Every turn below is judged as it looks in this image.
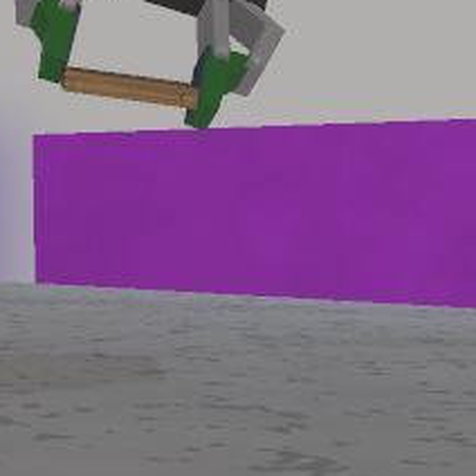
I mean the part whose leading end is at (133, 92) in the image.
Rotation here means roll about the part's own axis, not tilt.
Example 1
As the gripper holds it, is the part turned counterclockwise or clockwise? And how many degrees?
10 degrees counterclockwise
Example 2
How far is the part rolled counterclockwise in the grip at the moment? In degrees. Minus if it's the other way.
+10
